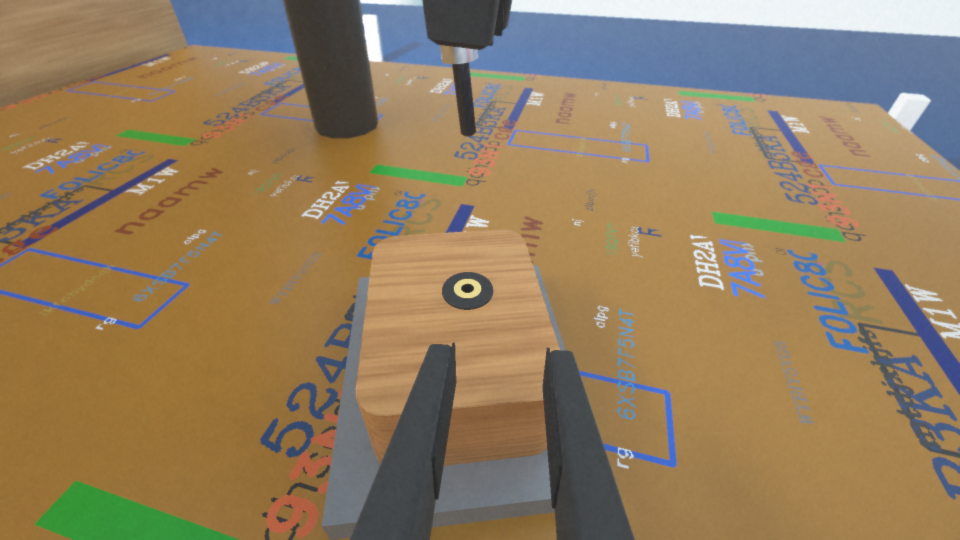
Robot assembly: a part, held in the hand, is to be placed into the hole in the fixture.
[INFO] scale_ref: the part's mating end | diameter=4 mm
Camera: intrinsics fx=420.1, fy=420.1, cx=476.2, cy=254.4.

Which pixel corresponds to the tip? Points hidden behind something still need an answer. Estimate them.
(468, 134)

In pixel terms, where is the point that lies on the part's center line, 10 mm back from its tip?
(464, 94)

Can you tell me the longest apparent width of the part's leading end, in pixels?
11

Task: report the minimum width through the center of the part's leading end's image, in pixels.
4

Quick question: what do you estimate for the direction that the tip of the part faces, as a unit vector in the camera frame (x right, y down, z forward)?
[0.10, 0.78, 0.62]

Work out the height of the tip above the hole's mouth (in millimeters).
54.6

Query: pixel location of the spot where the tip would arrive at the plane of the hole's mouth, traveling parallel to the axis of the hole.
(470, 287)

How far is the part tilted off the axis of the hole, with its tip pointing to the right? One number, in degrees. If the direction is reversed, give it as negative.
5.9

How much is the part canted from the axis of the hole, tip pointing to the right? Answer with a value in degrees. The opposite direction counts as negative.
5.9

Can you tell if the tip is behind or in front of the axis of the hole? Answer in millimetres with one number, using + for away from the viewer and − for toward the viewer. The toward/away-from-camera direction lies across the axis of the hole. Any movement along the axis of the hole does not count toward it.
0.5

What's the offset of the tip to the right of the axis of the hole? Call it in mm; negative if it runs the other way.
0.9
